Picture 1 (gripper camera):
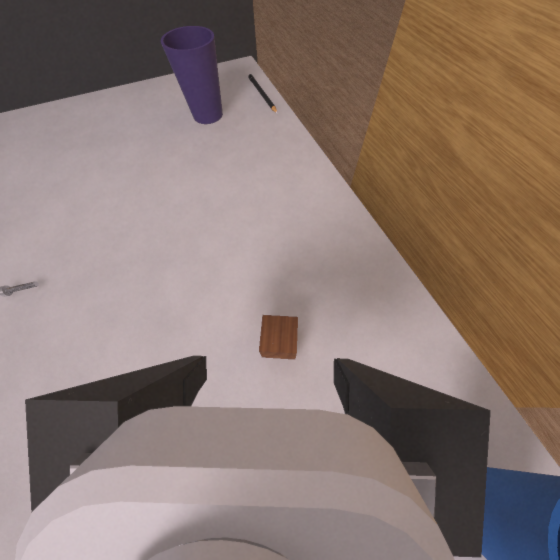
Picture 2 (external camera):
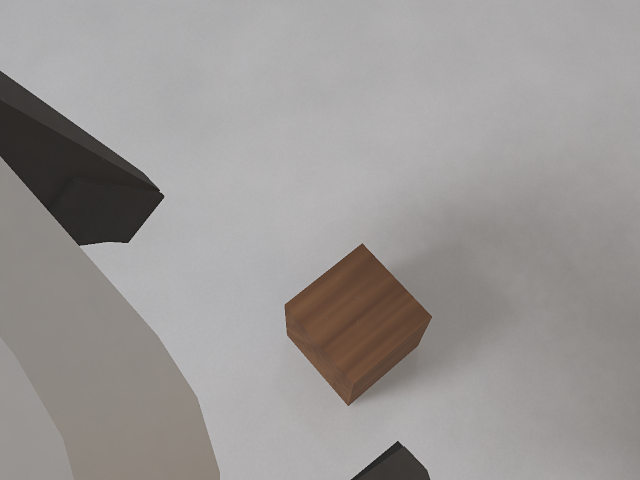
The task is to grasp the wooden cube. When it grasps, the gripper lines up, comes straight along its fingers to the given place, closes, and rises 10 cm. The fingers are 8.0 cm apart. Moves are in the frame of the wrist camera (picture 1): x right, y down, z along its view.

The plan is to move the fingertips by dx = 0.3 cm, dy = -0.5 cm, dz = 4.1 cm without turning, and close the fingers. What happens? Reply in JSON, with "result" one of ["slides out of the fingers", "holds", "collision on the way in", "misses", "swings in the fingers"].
{"result": "misses"}
